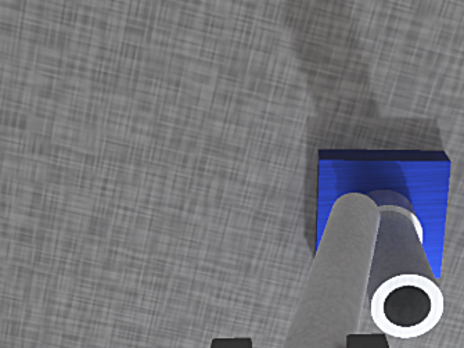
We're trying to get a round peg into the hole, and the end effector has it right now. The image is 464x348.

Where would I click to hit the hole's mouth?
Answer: (407, 306)
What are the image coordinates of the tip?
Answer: (355, 215)
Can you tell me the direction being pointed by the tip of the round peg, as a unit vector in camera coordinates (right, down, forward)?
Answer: [0.20, -0.28, 0.94]
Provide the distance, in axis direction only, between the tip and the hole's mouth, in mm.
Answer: 16.5 mm
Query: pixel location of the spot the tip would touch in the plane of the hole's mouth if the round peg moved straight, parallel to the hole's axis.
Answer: (349, 186)
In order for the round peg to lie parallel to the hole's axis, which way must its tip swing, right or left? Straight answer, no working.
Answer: left
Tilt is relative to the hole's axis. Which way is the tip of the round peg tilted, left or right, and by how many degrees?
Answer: Right, 13 degrees
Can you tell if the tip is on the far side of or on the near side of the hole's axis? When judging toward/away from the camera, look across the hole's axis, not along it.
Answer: near side
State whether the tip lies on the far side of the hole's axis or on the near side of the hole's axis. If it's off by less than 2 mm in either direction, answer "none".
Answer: near side
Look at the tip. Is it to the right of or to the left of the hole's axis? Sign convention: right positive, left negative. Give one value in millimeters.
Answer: -6.9
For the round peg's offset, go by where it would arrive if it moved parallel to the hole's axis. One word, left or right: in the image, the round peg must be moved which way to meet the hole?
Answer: right
